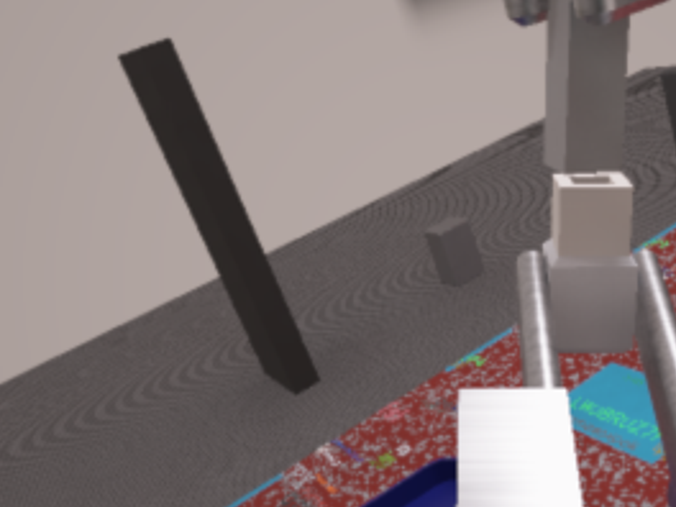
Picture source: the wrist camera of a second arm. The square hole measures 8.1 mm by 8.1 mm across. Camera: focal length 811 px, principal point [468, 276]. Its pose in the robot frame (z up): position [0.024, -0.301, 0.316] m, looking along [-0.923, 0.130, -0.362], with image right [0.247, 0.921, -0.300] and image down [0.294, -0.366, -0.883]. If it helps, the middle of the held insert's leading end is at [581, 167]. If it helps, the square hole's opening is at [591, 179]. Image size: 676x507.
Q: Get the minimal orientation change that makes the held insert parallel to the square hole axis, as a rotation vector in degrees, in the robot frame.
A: [-1, -2, 1]

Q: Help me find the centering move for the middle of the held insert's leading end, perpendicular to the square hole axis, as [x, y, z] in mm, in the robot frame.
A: [-46.6, 20.2, -6.4]

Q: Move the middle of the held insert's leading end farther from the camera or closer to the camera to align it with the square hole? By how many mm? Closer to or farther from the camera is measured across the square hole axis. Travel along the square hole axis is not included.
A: Hard to tell from this view: somewhere between 44 mm farther and 55 mm farther. I'd look again from closer, or from another side.

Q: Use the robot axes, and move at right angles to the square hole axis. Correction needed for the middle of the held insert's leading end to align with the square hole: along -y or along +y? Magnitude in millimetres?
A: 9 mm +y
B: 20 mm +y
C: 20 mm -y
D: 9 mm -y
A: B

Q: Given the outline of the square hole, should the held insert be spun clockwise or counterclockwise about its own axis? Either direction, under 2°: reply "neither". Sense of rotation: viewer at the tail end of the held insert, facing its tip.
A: clockwise

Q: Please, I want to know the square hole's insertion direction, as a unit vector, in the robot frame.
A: [0.00, -0.30, -0.95]

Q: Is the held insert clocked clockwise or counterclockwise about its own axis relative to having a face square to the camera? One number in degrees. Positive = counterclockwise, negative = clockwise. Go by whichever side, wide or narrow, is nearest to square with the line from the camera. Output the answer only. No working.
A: 22.8

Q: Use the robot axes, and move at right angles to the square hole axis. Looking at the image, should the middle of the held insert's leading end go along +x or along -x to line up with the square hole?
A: -x
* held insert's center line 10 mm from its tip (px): [584, 88]
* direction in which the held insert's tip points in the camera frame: [0.01, 0.94, 0.34]

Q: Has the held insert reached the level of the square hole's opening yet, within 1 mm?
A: no
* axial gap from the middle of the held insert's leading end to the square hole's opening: 12 mm
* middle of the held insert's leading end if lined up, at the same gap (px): [594, 119]
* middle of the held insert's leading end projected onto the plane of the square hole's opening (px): [578, 252]
